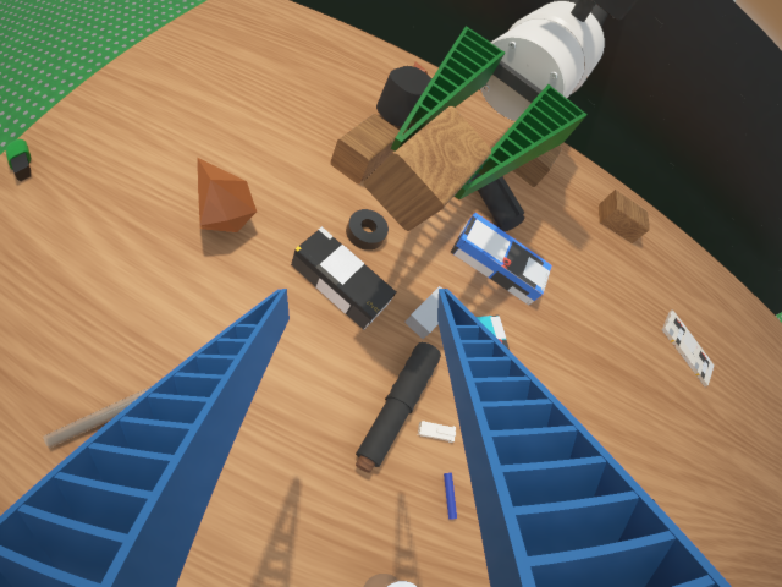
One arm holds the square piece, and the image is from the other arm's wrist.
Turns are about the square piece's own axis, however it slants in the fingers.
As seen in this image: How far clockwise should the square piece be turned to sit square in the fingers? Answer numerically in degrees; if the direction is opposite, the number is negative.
-15

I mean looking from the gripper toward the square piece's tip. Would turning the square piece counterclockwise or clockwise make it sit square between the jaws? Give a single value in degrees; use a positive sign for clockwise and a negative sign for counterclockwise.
15

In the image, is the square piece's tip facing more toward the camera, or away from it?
toward
